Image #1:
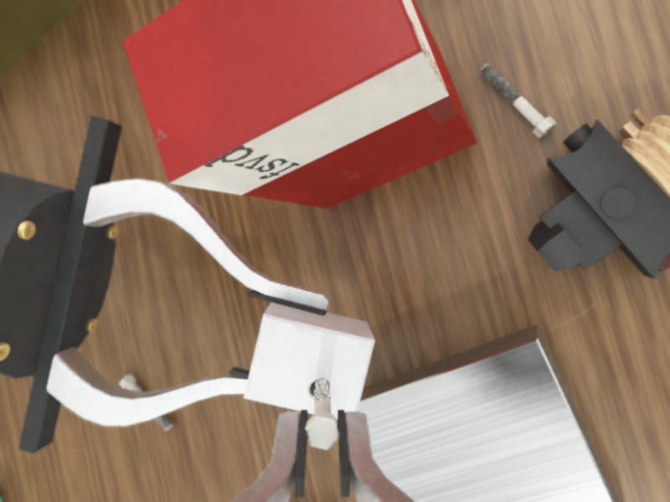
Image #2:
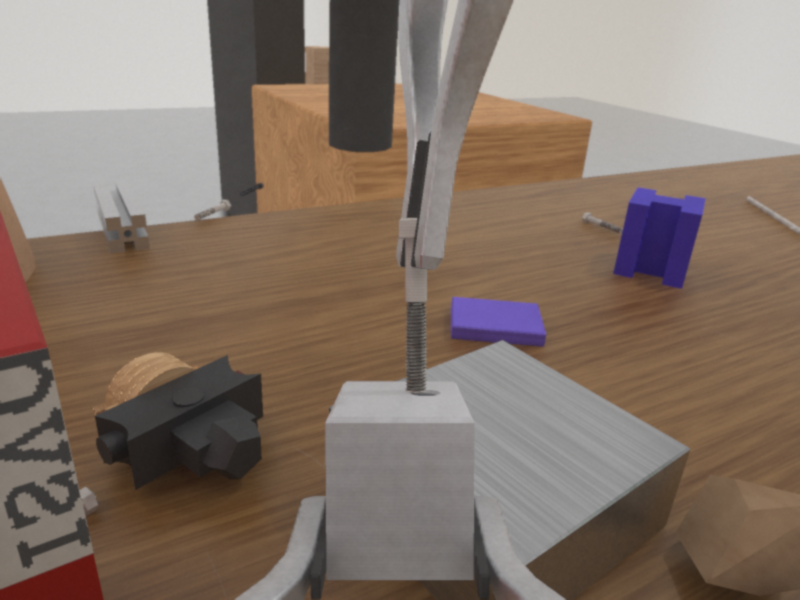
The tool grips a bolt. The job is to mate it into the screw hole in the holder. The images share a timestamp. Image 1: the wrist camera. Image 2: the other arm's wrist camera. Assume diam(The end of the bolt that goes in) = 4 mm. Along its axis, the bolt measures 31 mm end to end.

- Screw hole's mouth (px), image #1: (318,390)
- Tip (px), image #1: (322,384)
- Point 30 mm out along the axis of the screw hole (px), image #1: (316,437)
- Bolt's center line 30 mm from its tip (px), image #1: (322,431)
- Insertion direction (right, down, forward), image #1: [-0.02, -0.06, 1.00]
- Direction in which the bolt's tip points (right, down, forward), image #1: [-0.02, -0.06, 1.00]
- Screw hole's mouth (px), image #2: (425,392)
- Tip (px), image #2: (416,391)
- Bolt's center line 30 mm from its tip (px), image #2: (416,226)
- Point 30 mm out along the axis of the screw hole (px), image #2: (425,227)
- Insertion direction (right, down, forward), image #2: [0.00, 1.00, 0.06]
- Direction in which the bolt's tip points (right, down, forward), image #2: [0.00, 1.00, 0.06]
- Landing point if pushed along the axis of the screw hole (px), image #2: (416,392)
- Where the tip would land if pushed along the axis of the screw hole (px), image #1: (322,384)

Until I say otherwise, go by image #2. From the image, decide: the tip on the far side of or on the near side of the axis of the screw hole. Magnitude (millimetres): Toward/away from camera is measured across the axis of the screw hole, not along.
Far side, 1 mm

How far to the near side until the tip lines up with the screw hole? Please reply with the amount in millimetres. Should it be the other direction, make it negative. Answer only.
1

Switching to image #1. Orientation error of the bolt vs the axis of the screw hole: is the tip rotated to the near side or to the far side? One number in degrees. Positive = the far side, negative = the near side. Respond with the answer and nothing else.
0
